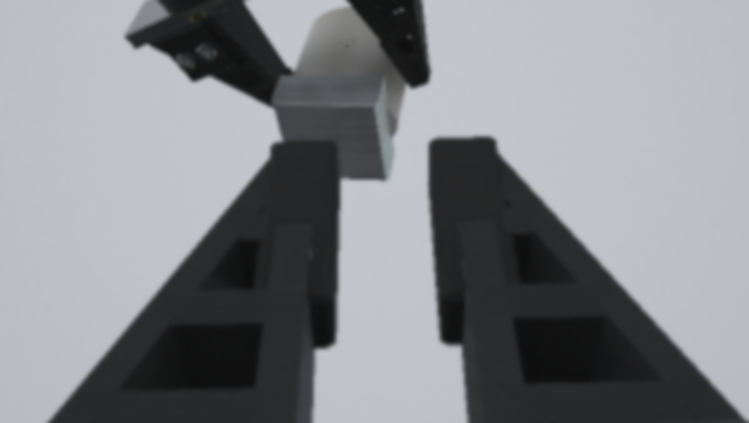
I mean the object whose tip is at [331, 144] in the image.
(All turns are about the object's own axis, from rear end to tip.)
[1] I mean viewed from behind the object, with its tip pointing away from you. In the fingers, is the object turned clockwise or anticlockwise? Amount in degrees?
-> 25 degrees anticlockwise
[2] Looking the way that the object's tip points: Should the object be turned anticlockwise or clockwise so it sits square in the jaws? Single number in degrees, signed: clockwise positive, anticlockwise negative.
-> +25
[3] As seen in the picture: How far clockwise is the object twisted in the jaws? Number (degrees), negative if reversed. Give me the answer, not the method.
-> +25
